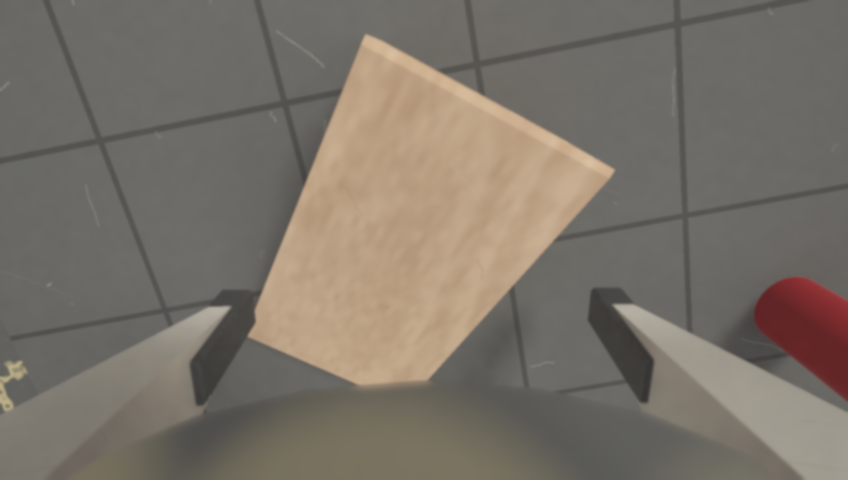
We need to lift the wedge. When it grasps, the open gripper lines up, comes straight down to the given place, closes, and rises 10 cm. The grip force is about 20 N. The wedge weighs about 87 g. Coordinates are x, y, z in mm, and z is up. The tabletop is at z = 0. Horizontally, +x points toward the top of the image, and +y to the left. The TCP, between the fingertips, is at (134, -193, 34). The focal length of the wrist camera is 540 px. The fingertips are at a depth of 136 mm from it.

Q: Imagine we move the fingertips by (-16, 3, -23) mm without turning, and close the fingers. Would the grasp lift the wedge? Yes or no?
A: No

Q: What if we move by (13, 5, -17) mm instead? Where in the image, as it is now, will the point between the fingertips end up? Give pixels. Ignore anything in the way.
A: (404, 233)

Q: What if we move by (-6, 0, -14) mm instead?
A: (421, 304)
